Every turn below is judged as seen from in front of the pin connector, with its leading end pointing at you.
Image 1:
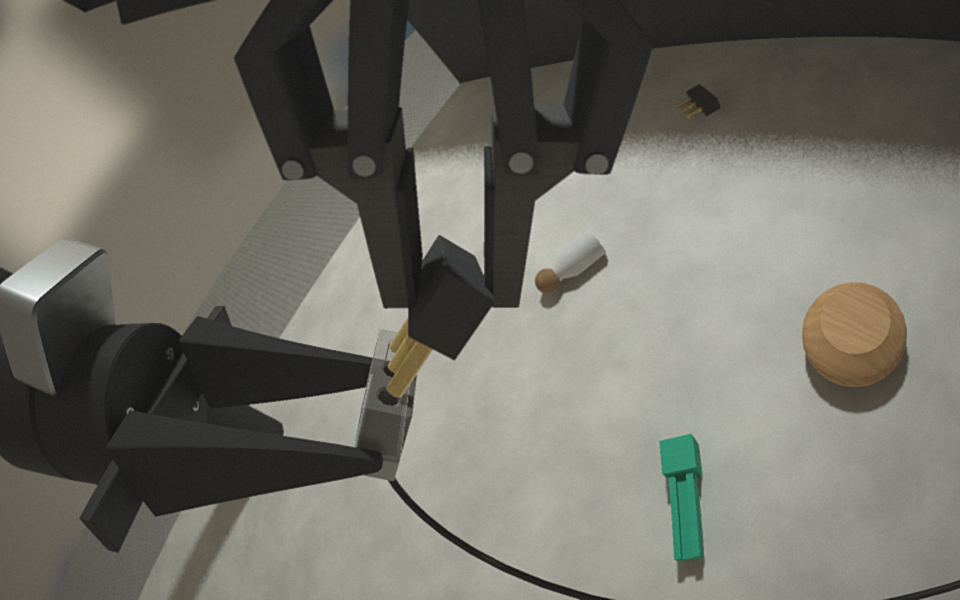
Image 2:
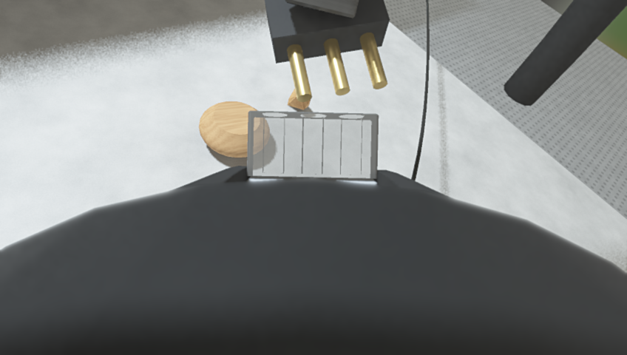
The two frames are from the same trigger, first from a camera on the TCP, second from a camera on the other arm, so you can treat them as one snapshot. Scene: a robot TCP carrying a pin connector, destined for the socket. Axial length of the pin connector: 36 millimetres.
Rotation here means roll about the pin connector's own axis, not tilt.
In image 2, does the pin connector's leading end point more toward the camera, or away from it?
Toward

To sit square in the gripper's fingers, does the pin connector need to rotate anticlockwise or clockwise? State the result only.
Anticlockwise
